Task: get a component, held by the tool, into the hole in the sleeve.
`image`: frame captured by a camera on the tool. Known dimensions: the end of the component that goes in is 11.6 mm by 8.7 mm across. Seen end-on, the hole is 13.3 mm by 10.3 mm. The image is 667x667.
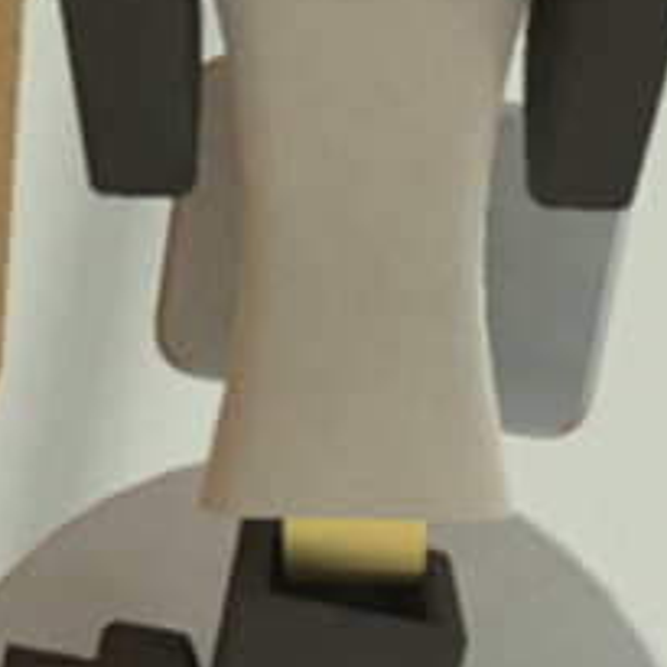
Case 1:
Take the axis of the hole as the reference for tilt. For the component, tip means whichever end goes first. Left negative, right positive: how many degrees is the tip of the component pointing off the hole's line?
11°
